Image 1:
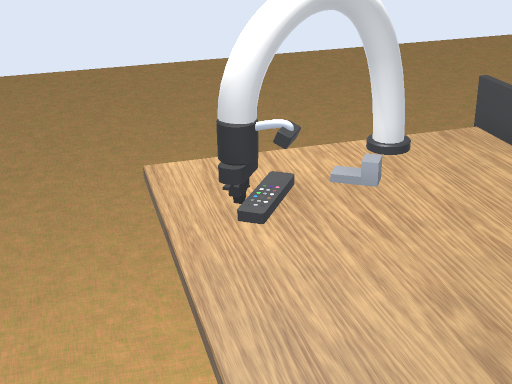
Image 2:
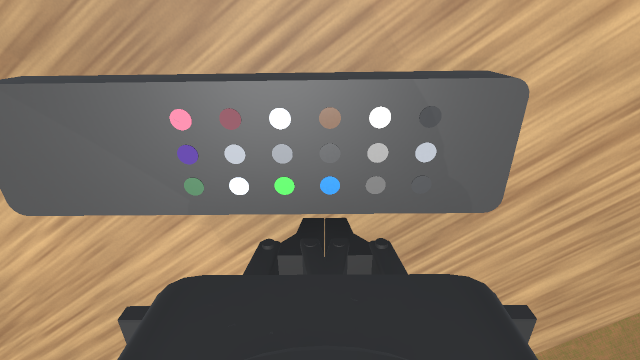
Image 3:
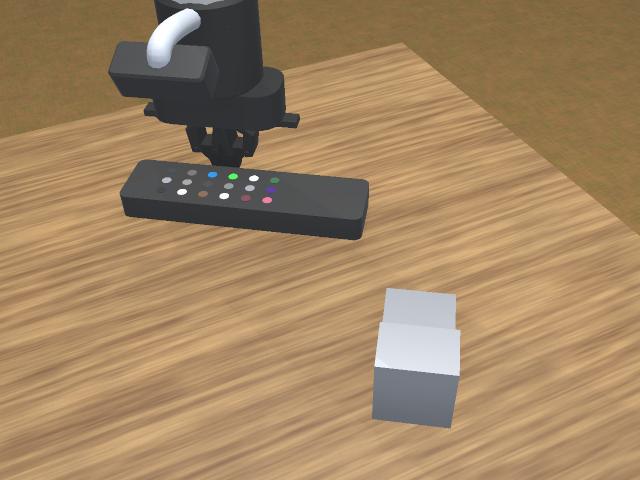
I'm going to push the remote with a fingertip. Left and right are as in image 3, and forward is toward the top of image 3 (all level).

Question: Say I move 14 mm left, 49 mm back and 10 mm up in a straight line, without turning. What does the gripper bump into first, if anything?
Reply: The remote
